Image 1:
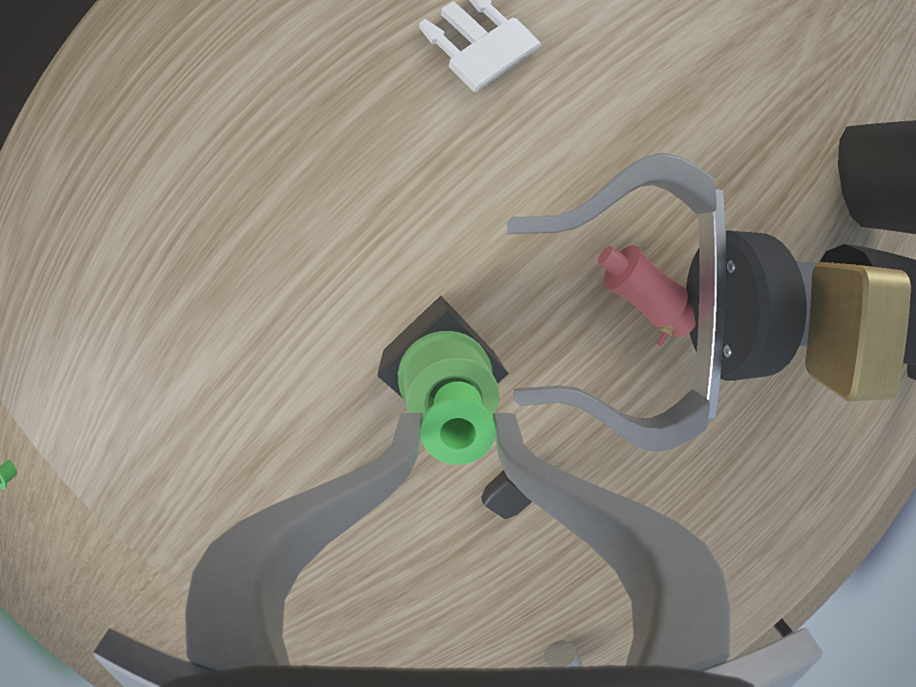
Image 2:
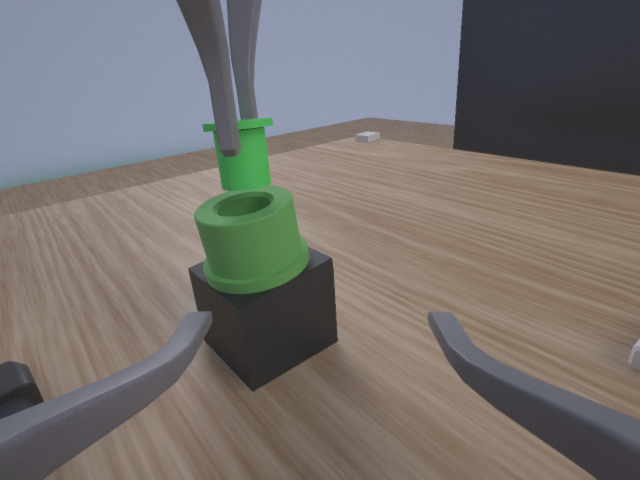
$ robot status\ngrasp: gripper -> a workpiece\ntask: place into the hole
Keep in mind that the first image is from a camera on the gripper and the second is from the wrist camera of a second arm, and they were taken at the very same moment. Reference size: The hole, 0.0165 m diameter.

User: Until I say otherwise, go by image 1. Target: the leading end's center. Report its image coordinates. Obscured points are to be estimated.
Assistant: (457, 403)
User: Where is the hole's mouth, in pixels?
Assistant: (453, 402)
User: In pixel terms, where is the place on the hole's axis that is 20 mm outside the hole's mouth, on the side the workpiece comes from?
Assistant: (465, 435)
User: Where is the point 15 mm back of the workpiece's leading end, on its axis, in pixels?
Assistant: (457, 427)
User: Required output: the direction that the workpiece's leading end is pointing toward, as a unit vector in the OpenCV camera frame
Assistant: [0.00, -0.29, 0.96]
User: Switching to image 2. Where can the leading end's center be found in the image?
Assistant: (246, 185)
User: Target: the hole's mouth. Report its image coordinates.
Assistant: (243, 203)
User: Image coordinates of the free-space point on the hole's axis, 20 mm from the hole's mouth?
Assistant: (227, 138)
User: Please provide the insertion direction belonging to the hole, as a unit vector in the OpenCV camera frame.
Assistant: [0.14, 0.88, 0.46]
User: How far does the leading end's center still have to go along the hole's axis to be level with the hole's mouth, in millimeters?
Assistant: 5.6 mm
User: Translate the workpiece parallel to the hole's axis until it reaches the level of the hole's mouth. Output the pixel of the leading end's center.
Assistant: (250, 202)
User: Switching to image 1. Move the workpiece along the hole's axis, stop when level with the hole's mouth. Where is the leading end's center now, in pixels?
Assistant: (455, 395)
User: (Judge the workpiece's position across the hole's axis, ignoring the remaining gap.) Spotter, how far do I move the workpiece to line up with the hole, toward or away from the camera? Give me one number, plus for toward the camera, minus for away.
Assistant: -2.2 mm
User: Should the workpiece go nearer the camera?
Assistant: No
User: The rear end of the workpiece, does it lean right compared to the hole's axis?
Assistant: no
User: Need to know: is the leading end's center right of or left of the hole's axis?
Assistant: right
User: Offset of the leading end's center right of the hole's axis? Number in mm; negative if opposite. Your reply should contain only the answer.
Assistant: 1.0
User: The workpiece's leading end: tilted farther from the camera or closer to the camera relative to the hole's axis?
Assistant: farther
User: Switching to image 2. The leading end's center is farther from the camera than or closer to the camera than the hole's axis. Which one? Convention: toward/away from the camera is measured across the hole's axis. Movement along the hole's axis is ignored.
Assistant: closer
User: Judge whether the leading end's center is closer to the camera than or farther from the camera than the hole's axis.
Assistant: closer
